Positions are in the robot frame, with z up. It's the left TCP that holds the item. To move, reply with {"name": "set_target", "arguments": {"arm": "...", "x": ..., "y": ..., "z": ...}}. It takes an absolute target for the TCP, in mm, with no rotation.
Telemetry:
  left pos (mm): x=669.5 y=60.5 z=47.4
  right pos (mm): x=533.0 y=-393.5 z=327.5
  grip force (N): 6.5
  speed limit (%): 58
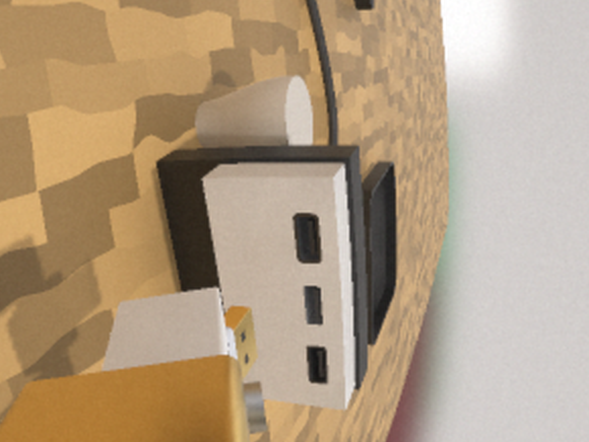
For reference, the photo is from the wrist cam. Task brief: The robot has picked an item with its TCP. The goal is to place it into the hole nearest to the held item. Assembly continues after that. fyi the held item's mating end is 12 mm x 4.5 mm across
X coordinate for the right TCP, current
533.0 mm
